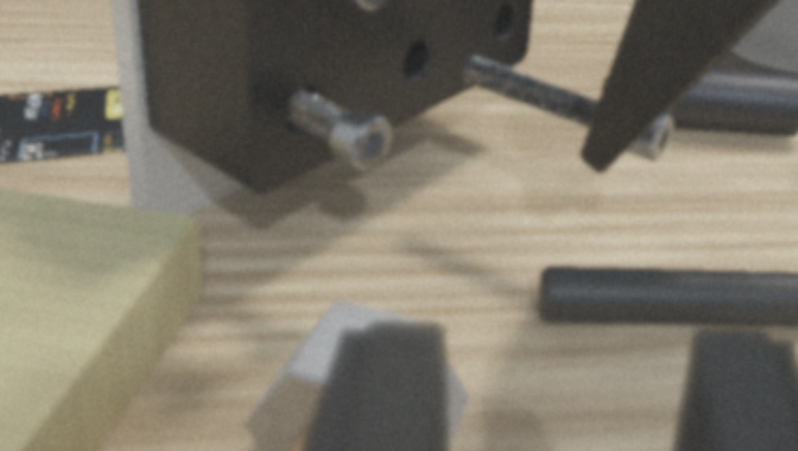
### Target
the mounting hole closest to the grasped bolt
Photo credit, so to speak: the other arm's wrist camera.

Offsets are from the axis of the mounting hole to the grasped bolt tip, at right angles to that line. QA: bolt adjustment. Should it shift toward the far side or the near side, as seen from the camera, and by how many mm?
Near side, 4.0 mm
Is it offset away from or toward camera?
Away
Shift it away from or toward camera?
Toward
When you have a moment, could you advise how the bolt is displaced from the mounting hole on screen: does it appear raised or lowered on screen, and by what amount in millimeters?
Raised, 2.3 mm
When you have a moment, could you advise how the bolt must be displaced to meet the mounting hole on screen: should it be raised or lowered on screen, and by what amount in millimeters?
Lowered, 2.3 mm
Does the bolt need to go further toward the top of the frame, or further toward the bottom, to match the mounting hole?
Further toward the bottom
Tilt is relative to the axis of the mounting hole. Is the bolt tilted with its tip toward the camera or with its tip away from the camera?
It's tilted 5° with its tip toward the camera.
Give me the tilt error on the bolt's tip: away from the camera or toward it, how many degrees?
Toward the camera, 5°
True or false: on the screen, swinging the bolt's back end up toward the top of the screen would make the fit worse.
True
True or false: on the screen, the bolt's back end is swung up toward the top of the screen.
True
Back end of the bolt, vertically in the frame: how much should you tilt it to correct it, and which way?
3°, down
